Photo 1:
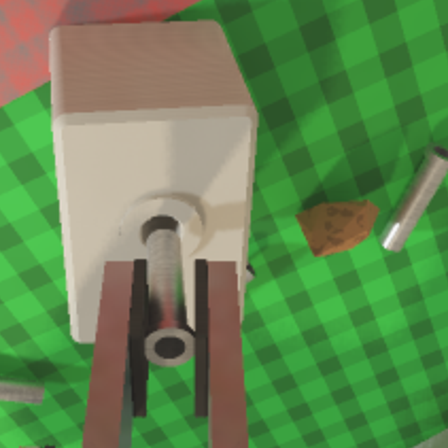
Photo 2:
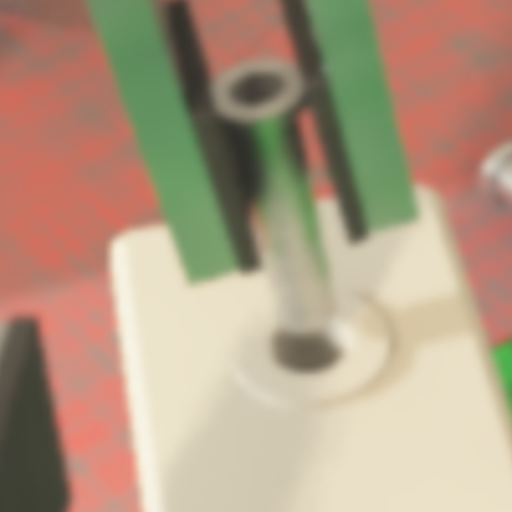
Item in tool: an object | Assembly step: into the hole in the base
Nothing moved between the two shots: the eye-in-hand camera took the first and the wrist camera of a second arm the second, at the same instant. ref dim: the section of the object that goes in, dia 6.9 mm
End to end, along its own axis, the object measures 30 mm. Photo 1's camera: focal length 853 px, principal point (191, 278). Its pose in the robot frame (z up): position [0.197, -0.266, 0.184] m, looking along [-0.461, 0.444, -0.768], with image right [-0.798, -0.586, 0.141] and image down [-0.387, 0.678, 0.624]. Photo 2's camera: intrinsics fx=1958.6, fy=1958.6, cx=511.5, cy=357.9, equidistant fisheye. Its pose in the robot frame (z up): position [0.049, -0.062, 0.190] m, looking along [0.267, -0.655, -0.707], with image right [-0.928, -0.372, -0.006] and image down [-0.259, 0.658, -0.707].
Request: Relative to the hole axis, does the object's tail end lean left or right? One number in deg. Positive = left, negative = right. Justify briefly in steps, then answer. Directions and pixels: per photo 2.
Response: Tip at (305, 308)
20 mm back along its center line: (274, 166)
If it were straight, that would be at (290, 162)
The difference has a component of 16.5 px left
At about 10.14 px/mm, that's 16.5 / 10.14 = 1.6 mm
Its tail end leans asin(1.6 / 20) = 5° that way, so its tip points right
=> +5
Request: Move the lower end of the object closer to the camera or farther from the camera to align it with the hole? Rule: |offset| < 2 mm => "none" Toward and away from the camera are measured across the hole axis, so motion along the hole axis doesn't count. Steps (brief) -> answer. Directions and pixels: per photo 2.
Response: Photo 2: tip at (305, 308), hole at (310, 343)
Photo 1: tip at (163, 243), hole at (161, 233)
Let g be the gap along the axis, d the offset away from photo 2's camera, and s the offset to the right in photo 2
s ≈ -0.1 mm
In photo 2 it looks 3.7 mm out along the axis: 0.72 g + 0.7 d = 3.7
In photo 1 it looks 2.0 mm out along the axis: 0.59 g - 0.78 d + 0.19 s = 2.0
Solving: g = 4.4 mm, d = 0.7 mm
=> none
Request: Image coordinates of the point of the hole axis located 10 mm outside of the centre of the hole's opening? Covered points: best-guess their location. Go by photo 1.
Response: (167, 263)
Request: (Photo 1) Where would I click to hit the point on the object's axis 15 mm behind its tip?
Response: (166, 291)
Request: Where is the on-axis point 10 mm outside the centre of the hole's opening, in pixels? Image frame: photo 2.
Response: (303, 274)
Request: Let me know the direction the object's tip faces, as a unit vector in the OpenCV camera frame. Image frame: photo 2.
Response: [0.08, 0.69, 0.72]
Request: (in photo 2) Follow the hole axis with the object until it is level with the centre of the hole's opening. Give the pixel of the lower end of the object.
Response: (308, 338)
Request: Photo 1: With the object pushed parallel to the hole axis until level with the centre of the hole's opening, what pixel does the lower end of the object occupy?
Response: (161, 230)
